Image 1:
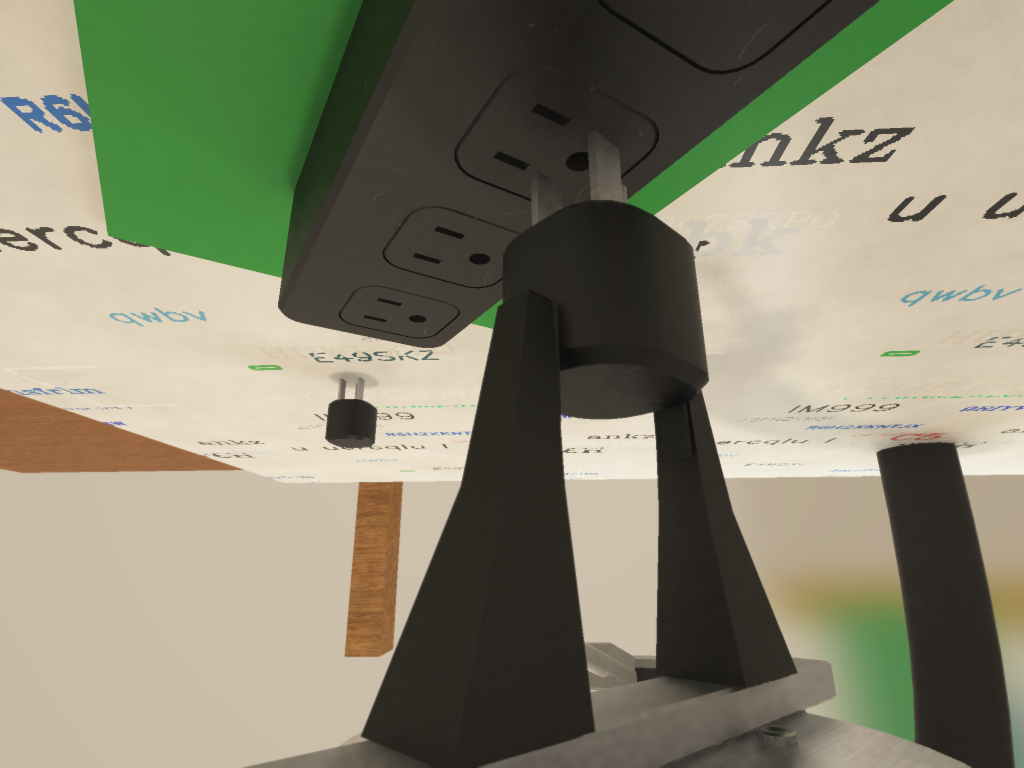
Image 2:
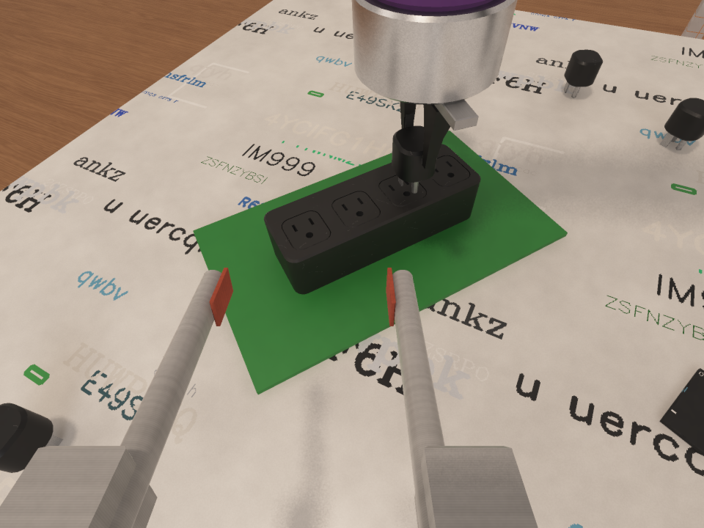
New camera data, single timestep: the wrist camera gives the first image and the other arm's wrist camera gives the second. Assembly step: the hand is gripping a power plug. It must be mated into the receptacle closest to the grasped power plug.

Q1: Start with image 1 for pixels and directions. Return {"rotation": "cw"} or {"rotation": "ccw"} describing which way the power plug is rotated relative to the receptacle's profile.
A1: {"rotation": "cw"}
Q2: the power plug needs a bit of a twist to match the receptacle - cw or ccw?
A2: ccw
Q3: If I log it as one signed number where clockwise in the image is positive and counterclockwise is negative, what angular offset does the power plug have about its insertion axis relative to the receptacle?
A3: 12°
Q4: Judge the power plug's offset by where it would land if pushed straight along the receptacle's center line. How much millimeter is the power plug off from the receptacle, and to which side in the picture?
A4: 6.6 mm to the right
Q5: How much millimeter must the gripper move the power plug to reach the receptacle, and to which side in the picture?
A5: 6.6 mm to the left
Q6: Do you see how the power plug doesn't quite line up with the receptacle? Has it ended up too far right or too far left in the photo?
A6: It's ended up too far right.
